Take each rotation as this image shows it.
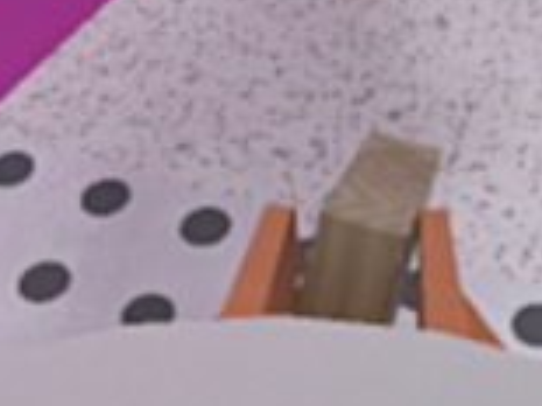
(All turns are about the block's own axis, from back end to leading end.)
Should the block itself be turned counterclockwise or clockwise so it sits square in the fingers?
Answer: counterclockwise

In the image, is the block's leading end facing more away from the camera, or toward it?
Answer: away

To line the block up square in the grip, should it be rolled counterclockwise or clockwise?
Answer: counterclockwise
